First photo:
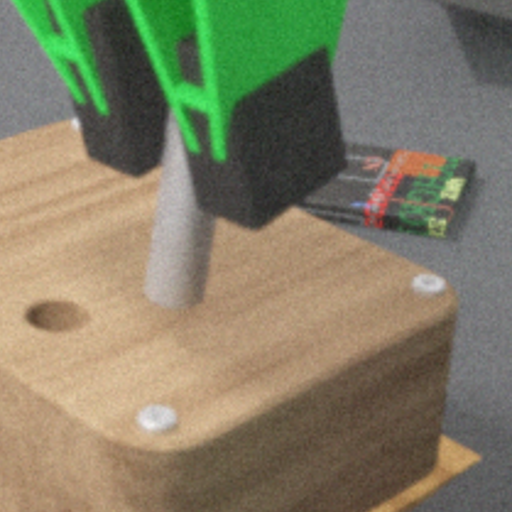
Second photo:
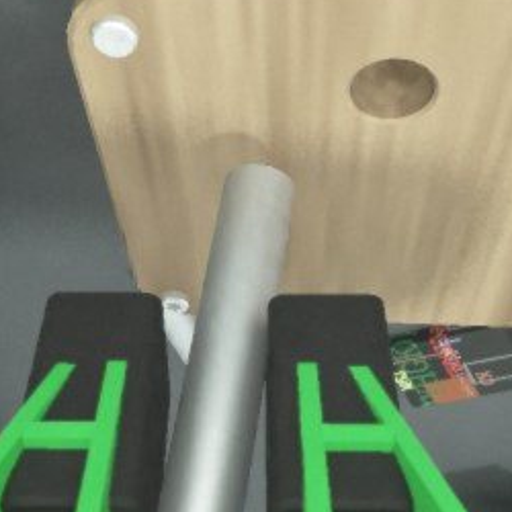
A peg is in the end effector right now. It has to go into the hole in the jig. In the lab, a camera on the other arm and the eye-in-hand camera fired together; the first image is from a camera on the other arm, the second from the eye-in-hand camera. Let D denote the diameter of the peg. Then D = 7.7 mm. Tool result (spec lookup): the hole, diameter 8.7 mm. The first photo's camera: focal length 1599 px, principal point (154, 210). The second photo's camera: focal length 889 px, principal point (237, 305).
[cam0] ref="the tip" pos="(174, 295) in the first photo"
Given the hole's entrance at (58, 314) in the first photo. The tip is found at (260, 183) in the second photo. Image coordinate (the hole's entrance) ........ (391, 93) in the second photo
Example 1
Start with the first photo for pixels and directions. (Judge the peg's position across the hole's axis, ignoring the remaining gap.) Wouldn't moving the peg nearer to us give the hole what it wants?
No

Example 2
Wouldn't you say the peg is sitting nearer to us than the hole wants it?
Yes

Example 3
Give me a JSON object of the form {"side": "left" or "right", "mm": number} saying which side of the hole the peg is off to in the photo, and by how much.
{"side": "right", "mm": 15.0}

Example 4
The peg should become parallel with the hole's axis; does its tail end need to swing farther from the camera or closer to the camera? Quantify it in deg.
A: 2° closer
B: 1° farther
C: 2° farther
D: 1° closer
C

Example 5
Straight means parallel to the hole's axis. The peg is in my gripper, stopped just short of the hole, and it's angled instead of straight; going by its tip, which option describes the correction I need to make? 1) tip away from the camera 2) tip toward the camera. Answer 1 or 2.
2

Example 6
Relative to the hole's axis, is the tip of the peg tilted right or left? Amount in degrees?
Left, 5°

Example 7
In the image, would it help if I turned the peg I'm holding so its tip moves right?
Yes
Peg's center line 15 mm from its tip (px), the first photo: (190, 192)
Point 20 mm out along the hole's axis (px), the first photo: (59, 176)
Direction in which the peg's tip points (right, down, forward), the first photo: [-0.12, 0.87, 0.47]
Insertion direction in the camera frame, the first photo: [-0.03, 0.90, 0.44]
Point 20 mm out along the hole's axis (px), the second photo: (395, 255)
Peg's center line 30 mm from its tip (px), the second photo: (212, 445)
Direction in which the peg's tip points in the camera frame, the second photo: [0.16, -0.88, 0.46]
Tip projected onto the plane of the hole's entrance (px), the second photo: (263, 141)
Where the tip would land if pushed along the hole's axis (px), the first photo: (172, 334)
